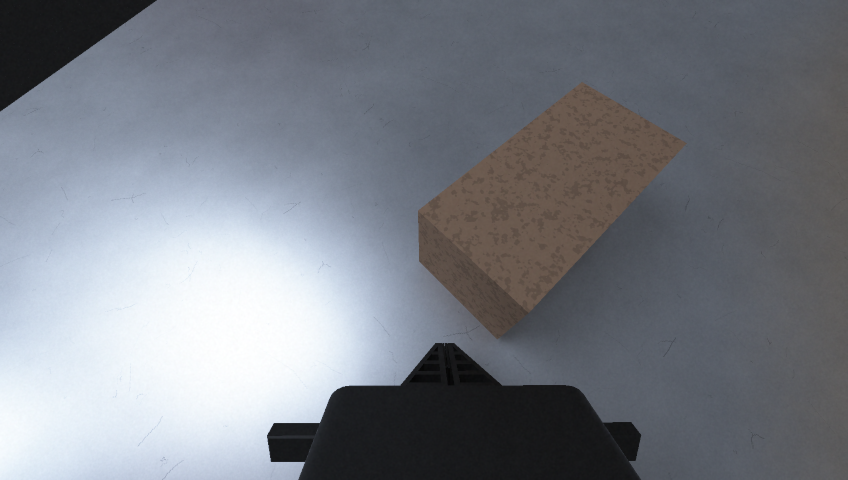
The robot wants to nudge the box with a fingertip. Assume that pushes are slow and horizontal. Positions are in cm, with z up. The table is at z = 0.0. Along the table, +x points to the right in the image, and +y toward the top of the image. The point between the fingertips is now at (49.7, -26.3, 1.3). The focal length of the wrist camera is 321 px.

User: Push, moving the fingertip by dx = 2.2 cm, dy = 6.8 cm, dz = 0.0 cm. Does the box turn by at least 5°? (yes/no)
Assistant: yes

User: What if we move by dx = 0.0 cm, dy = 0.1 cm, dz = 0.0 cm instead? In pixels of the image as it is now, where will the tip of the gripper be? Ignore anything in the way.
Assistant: (444, 354)

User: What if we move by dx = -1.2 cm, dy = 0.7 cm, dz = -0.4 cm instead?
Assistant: (419, 342)

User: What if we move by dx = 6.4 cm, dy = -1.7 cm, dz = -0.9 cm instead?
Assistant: (581, 398)
